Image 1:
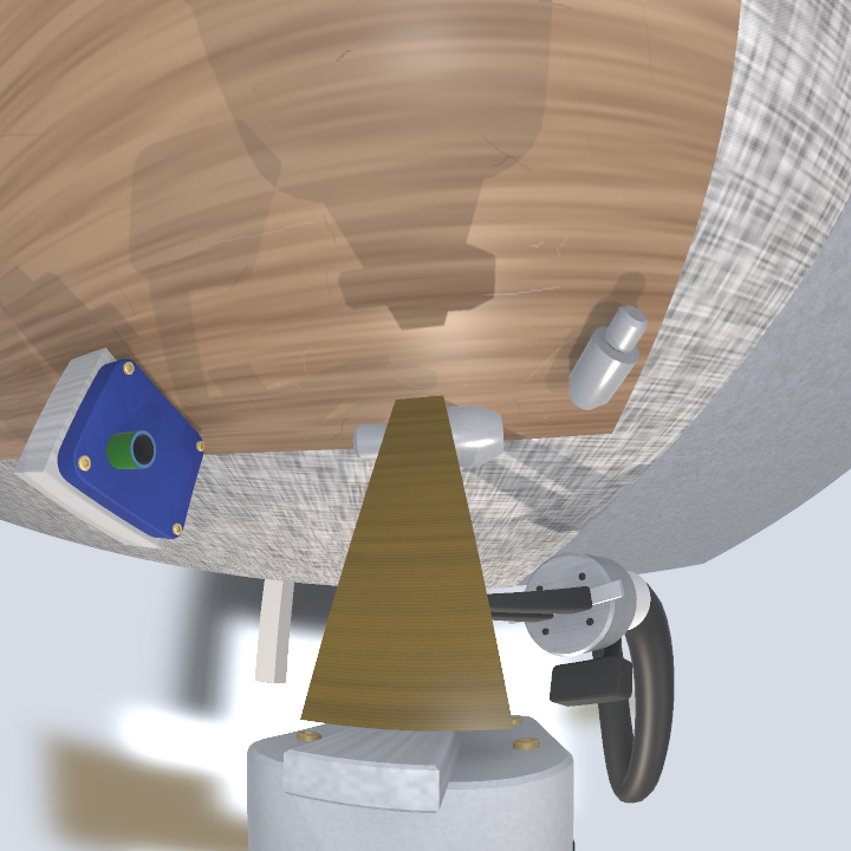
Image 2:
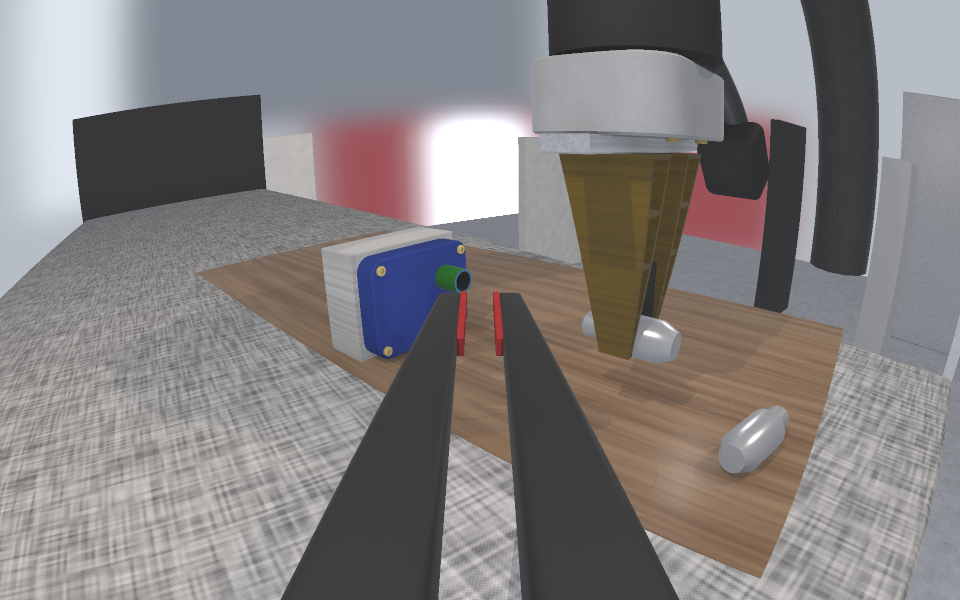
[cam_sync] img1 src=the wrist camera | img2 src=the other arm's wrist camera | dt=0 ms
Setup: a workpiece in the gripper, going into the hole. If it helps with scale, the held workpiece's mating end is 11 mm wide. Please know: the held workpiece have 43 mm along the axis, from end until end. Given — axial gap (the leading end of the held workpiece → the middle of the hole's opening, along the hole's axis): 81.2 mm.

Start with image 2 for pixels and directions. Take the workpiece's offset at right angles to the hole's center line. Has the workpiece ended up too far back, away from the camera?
No

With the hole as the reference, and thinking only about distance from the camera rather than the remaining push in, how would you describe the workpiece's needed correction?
Further from the camera
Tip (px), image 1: (356, 443)
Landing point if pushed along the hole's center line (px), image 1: (158, 457)
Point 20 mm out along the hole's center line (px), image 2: (491, 288)
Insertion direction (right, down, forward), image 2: [-0.75, -0.20, 0.63]
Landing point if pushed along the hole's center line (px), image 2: (452, 288)
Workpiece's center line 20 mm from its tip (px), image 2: (625, 332)
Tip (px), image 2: (585, 322)
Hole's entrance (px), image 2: (463, 281)
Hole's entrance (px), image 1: (143, 449)

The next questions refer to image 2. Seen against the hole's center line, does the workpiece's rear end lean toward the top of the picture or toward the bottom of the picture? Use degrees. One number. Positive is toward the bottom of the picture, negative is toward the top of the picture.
1

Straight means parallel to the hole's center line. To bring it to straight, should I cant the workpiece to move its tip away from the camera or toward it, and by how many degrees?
Tip toward the camera, 2°

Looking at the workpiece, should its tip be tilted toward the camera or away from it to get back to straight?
toward
